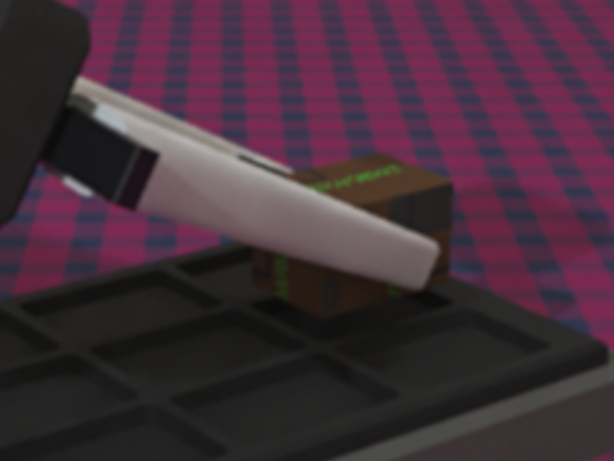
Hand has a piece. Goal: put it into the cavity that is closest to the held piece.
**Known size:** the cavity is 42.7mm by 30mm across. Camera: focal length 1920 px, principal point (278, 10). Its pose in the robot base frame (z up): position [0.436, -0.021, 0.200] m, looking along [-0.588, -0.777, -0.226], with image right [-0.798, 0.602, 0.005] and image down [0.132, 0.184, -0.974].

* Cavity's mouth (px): (352, 303)
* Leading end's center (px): (351, 281)
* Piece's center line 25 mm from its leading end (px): (353, 183)
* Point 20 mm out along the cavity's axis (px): (354, 226)
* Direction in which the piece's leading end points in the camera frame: [-0.01, 0.97, 0.23]
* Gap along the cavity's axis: 6.0 mm
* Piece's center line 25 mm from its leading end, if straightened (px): (352, 183)
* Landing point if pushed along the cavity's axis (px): (350, 304)
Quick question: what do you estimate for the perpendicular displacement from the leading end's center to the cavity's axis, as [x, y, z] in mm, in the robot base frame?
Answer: [-0.7, -0.1, 0.0]
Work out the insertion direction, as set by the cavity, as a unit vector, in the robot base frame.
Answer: [0.00, 0.00, -1.00]
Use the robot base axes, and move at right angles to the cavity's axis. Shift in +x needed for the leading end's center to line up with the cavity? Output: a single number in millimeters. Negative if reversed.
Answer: -0.7
